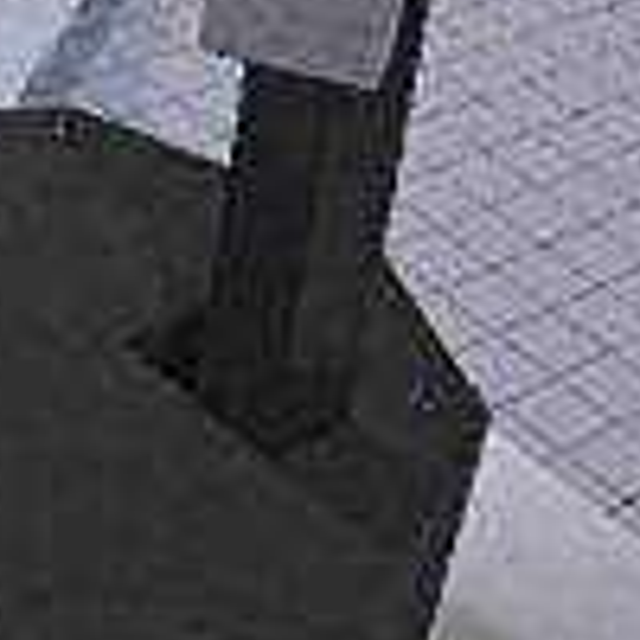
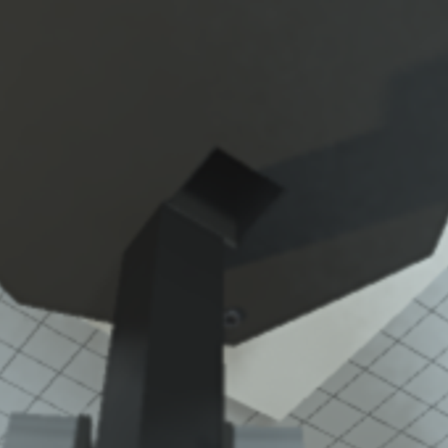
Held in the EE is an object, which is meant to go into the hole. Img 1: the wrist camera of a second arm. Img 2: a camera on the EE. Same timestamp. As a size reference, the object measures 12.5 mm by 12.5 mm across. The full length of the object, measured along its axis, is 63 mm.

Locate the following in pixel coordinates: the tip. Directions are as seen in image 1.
(272, 414)
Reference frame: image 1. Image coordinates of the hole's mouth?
(208, 351)
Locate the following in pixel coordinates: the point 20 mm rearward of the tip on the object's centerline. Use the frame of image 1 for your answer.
(297, 264)
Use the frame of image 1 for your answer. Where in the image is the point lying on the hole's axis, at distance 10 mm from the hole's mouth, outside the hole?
(221, 280)
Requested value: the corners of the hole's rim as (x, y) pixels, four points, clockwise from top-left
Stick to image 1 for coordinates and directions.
(124, 338), (212, 302), (291, 363), (203, 403)
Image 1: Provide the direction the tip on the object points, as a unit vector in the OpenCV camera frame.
[-0.11, 0.84, 0.54]
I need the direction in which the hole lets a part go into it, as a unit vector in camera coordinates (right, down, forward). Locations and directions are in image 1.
[-0.13, 0.82, 0.56]
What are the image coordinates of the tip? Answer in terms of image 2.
(173, 244)
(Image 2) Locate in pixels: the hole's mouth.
(226, 198)
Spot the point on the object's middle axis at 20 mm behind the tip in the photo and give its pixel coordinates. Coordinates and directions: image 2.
(167, 318)
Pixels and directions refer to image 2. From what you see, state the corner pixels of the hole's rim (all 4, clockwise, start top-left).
(216, 148), (284, 191), (235, 245), (169, 206)
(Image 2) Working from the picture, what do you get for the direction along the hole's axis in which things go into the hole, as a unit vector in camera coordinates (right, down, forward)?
[0.00, -0.51, 0.86]
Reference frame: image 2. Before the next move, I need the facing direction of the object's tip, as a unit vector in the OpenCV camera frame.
[-0.03, -0.49, 0.87]
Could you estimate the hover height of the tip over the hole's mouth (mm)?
0.4 mm
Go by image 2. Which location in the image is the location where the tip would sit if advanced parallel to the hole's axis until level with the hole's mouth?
(173, 243)
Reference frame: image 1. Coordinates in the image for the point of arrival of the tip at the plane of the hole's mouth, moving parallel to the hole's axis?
(271, 417)
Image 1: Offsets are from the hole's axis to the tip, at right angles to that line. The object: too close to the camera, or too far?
Too close
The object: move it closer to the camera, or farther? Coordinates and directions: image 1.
Farther
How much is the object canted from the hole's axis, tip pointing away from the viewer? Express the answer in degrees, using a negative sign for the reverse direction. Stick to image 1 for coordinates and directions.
-2
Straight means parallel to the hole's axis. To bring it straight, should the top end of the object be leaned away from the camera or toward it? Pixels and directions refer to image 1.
Lean it 2 degrees toward the camera.
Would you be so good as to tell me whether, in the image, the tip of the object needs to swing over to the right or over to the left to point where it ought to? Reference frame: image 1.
It needs to swing 2° over to the left.
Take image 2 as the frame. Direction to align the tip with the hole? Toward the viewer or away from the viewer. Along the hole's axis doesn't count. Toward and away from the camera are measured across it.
Toward
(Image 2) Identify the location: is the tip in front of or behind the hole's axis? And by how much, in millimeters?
Behind, 10.1 mm
